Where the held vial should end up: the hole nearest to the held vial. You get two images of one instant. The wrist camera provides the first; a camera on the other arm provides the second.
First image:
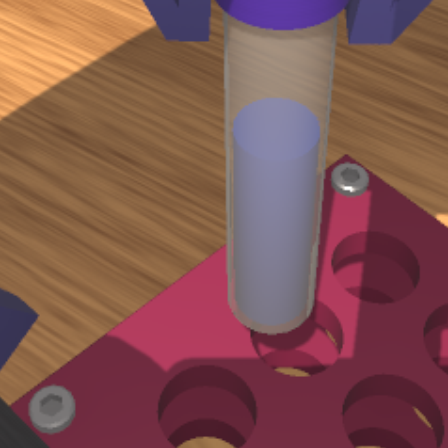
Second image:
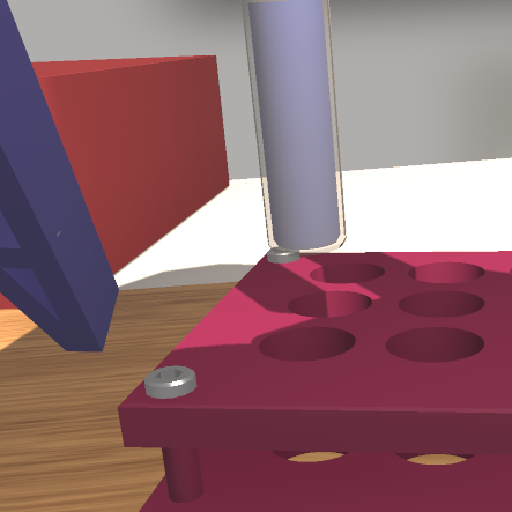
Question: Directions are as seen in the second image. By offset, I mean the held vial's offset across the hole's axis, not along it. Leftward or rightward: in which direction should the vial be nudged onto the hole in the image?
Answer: Rightward

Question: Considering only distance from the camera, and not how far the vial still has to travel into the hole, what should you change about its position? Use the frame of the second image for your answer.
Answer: Move it farther from the camera

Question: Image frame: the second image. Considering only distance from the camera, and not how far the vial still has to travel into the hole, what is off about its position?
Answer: It is too close to the camera

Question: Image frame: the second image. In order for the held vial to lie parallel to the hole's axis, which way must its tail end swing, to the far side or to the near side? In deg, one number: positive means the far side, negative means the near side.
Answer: +1

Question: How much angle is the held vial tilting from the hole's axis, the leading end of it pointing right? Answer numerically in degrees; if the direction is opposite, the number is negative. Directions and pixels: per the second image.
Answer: +1

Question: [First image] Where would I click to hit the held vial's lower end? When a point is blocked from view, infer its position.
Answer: [270, 299]

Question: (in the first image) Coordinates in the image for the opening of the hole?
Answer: [296, 333]

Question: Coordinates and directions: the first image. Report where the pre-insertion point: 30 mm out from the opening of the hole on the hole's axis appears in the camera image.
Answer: [310, 215]

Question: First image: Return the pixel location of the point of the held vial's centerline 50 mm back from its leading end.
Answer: [278, 59]

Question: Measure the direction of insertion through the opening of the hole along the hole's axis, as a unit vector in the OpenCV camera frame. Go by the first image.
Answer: [0.01, 0.77, 0.64]

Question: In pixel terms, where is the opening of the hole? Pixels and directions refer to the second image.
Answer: [329, 303]

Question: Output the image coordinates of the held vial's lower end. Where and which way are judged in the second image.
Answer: [307, 246]

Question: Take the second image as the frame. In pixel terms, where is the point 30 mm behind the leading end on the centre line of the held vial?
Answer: [290, 57]

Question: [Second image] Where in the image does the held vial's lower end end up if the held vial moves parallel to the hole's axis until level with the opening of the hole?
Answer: [312, 311]

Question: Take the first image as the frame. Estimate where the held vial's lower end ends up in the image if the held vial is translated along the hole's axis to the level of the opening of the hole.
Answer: [267, 341]

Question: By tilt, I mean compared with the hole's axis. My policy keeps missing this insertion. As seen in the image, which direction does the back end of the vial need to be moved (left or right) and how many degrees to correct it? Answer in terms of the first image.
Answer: Right, 2 degrees

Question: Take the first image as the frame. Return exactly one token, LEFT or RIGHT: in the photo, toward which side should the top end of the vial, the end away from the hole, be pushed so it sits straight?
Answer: RIGHT
